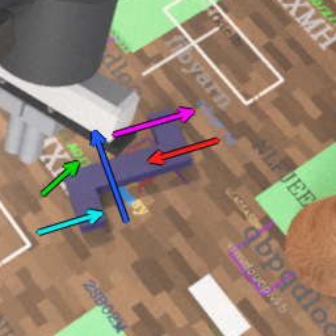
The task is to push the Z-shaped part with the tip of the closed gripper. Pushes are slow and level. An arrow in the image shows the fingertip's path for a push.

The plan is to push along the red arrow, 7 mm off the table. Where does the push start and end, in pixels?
From (216, 140) to (151, 160)

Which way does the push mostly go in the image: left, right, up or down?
left

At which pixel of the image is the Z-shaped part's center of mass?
(127, 169)

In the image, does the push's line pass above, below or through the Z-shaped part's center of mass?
Through it

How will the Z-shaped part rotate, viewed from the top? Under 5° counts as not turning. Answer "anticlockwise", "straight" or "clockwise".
straight
